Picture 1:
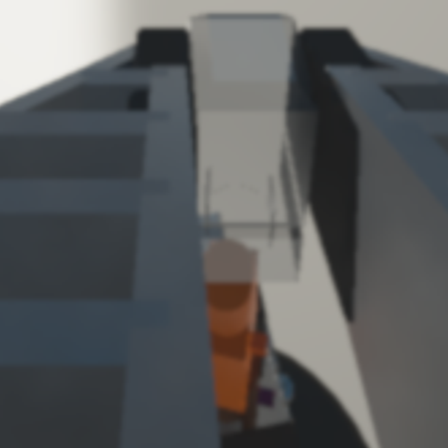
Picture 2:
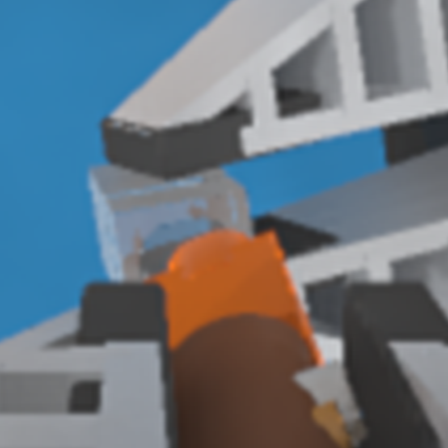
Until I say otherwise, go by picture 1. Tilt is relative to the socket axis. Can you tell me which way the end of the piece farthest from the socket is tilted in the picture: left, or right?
Right
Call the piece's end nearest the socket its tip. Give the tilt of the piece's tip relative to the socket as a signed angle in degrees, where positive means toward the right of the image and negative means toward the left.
-2°
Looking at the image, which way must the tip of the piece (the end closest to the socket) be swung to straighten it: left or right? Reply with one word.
right
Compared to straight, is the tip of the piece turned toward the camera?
Yes
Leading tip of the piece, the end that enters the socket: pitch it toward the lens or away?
Away
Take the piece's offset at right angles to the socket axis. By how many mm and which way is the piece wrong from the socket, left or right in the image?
0.9 mm left
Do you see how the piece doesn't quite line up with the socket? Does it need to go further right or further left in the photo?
It needs to go further right.
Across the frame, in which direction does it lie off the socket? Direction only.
left
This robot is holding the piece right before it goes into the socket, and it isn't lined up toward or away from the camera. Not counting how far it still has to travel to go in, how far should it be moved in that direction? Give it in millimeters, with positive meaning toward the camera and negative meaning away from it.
-1.3 mm
